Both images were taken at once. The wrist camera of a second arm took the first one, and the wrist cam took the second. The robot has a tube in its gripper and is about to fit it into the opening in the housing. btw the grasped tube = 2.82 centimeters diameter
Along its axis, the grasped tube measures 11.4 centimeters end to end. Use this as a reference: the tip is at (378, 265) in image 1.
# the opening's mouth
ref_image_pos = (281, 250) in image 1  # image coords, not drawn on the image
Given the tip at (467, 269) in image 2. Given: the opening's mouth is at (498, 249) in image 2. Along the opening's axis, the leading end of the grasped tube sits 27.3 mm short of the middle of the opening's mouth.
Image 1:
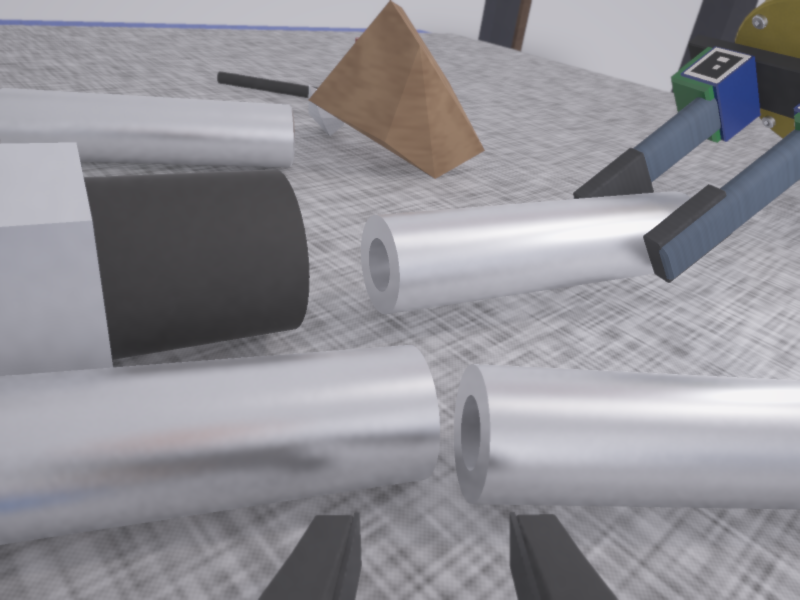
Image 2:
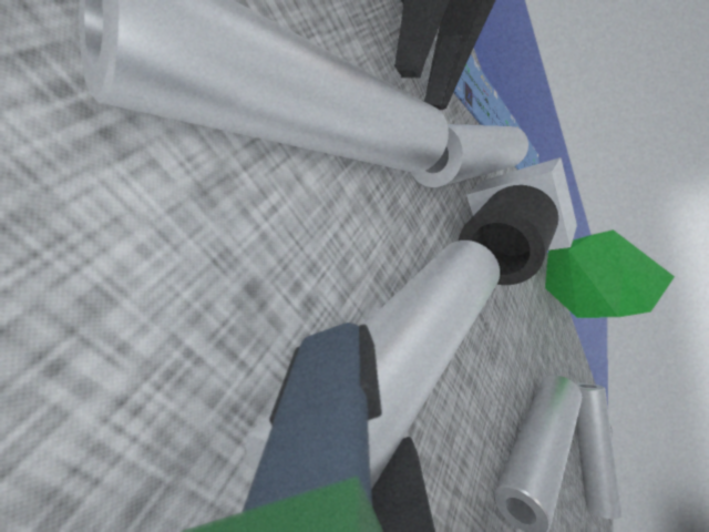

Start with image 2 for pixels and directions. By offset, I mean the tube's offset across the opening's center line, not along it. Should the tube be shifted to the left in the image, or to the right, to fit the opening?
It should be shifted to the right.
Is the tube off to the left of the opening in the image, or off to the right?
It's off to the left.
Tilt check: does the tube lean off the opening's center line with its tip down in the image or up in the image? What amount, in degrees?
down, 4°
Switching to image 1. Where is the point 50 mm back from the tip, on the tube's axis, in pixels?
(525, 248)
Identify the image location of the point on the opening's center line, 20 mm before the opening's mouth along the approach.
(352, 243)
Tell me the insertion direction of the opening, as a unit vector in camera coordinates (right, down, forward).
[-0.88, 0.14, -0.45]
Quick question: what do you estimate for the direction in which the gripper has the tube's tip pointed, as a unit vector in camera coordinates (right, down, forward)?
[-0.91, 0.13, -0.40]
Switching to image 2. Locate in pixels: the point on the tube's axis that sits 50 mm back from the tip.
(419, 327)
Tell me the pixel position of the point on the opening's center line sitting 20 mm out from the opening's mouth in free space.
(486, 267)
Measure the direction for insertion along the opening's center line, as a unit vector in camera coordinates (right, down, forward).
[0.57, -0.44, 0.69]
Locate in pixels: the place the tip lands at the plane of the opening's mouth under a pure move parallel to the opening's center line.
(485, 244)
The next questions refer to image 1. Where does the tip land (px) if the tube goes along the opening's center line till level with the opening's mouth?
(285, 276)
